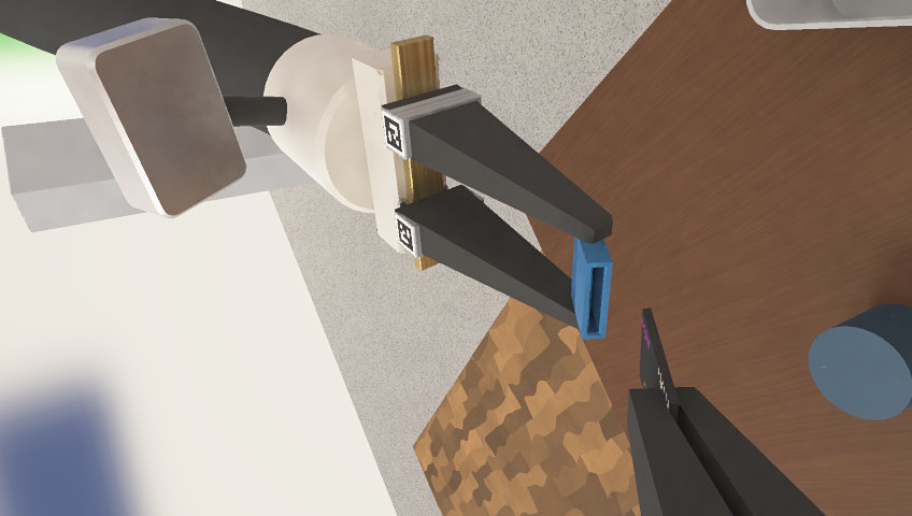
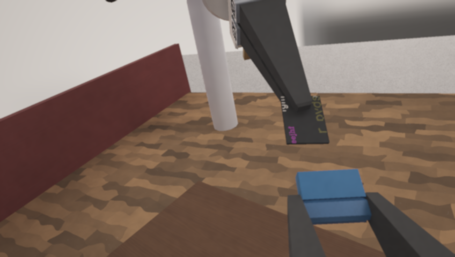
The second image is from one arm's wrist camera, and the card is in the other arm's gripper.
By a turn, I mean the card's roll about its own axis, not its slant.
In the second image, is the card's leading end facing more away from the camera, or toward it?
toward
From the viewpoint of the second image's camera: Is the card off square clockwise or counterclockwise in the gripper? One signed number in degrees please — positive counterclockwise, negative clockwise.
-4
